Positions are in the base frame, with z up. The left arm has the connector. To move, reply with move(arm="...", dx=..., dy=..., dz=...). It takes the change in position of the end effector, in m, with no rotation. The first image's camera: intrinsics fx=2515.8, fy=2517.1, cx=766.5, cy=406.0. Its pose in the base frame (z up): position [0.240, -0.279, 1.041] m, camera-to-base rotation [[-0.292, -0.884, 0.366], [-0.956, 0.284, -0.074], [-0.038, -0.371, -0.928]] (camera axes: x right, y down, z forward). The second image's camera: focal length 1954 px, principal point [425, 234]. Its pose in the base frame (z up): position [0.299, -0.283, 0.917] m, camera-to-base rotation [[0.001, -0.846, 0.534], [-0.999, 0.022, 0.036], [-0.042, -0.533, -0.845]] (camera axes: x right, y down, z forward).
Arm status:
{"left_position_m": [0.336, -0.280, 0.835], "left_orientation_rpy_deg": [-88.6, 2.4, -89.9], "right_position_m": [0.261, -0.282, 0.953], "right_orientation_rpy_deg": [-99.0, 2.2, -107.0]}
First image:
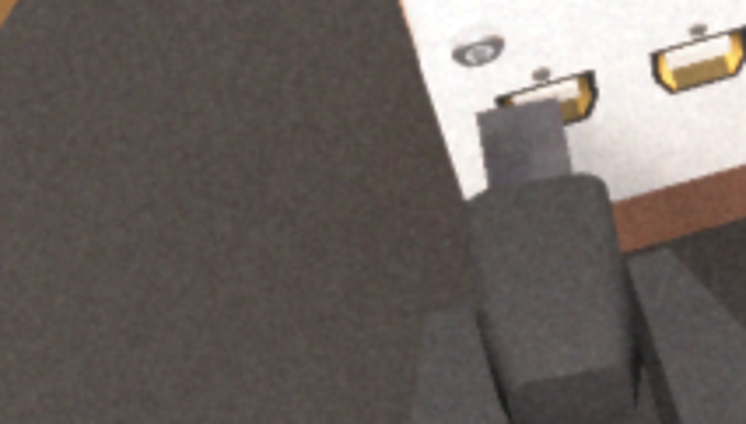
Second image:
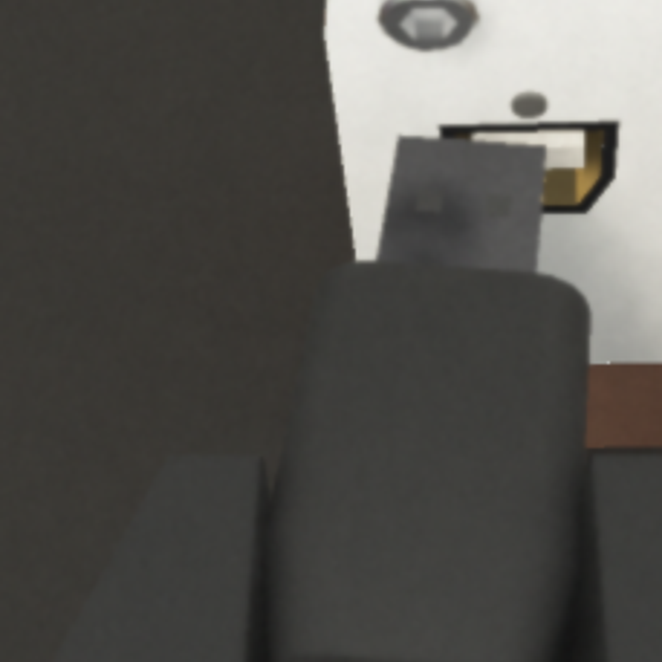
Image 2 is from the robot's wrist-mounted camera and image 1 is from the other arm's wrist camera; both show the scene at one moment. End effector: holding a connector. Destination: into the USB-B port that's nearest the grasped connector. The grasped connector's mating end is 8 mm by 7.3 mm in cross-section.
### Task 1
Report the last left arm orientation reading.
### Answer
[-88.6, 2.4, -89.9]
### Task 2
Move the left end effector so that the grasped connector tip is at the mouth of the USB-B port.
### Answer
move(arm="left", dx=0.004, dy=-0.003, dz=-0.004)
